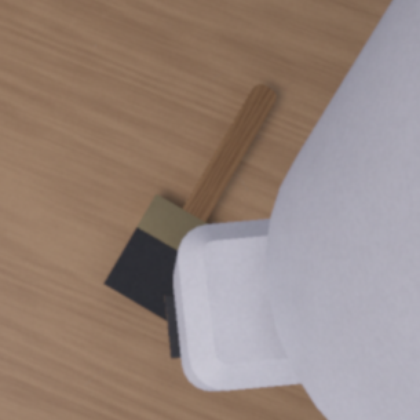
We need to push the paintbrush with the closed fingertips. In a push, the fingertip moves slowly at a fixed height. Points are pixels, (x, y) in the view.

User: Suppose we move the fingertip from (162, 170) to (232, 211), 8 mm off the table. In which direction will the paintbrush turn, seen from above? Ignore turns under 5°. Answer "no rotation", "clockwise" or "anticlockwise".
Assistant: clockwise
